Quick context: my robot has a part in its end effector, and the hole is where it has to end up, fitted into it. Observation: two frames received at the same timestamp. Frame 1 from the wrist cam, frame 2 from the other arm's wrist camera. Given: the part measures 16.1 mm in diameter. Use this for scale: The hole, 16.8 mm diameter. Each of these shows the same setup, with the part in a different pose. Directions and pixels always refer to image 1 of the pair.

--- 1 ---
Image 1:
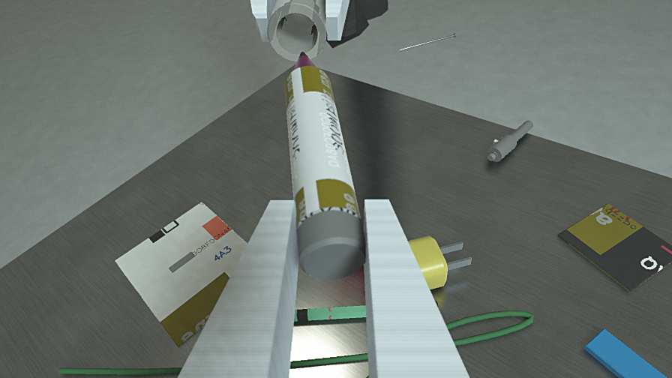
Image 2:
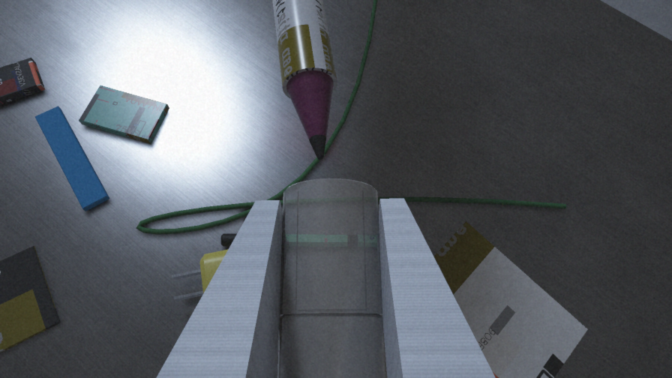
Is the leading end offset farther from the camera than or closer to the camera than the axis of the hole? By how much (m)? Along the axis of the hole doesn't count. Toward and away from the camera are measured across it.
0.0025 m farther

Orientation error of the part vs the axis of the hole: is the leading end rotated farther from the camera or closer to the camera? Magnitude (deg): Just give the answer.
2.7° closer

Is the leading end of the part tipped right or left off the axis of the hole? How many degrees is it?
8.8° left

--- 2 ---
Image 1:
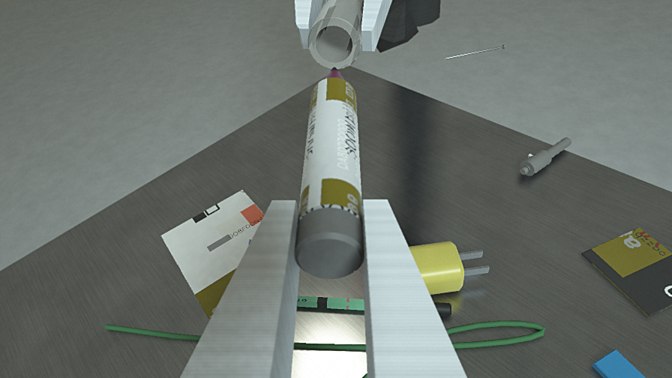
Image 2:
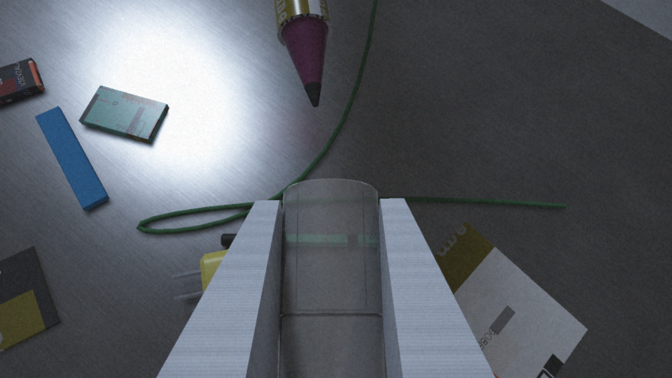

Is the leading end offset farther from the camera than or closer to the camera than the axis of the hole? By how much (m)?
0.0017 m closer

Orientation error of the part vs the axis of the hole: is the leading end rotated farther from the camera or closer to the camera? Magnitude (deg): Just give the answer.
2.5° farther

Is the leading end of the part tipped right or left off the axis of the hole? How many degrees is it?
7.3° left
